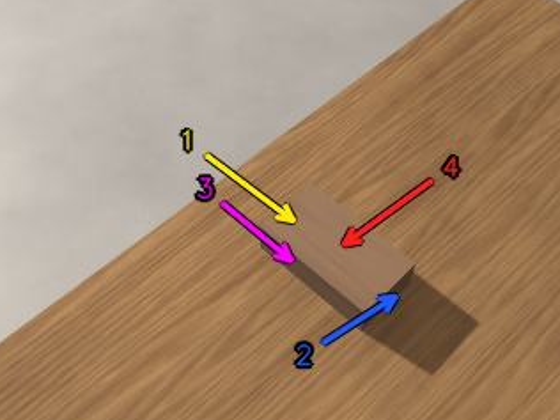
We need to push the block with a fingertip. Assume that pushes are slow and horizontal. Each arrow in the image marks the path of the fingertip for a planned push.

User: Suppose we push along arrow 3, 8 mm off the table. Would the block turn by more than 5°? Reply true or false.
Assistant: true
